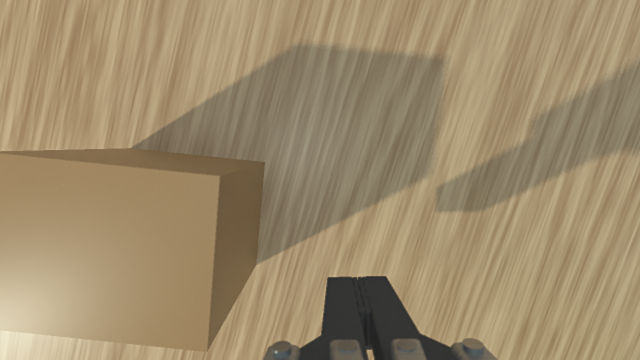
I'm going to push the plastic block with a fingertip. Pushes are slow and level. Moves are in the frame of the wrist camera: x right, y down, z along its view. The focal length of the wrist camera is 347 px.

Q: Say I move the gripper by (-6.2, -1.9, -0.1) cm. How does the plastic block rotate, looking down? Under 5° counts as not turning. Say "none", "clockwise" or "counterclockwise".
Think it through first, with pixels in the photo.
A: The push goes from (357, 292) to (190, 243).
In the photo, it goes mostly left.
The center of mass is at (159, 224). Projected to the push's height, it's at (147, 230).
The push's line passes through the center of mass.
Pushing left, through the center of mass, slides it with almost no turn.
Answer: none

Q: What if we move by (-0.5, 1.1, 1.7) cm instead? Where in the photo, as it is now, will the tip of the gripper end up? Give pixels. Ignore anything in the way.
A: (340, 306)

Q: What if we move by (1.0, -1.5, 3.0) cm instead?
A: (372, 238)
